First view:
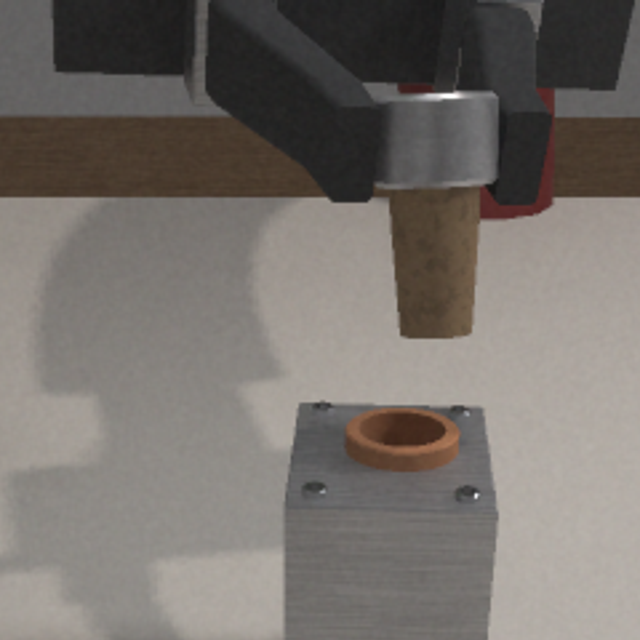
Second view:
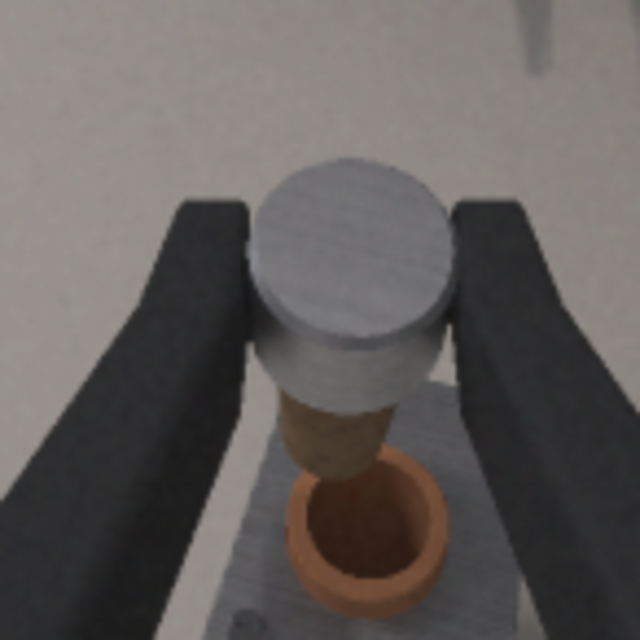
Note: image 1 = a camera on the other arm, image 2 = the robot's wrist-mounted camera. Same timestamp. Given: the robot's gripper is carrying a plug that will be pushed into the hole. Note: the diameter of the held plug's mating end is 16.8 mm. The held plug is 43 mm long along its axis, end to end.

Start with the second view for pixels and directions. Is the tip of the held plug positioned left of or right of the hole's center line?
left

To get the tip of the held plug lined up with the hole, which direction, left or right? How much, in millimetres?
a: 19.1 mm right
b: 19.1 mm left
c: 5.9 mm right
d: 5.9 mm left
c

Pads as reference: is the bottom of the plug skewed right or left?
left

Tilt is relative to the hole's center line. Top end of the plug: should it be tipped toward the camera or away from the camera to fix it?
away

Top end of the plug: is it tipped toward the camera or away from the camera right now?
toward
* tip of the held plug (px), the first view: (436, 333)
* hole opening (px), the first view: (402, 428)
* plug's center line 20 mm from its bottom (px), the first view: (434, 225)
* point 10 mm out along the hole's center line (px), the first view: (404, 381)
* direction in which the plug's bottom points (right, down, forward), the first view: [0.04, 0.93, 0.37]
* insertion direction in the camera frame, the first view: [-0.01, 0.84, 0.55]
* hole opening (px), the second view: (368, 515)
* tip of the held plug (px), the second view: (333, 424)
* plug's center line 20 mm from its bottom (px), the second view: (342, 348)
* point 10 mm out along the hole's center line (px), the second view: (373, 469)
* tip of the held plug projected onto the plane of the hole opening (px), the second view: (326, 516)
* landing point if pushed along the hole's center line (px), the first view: (430, 426)

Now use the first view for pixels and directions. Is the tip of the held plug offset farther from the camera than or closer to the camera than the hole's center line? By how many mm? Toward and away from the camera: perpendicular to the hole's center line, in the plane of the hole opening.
1.9 mm farther

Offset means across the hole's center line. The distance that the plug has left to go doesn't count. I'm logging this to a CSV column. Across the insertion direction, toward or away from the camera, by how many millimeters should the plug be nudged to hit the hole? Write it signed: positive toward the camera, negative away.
1.9
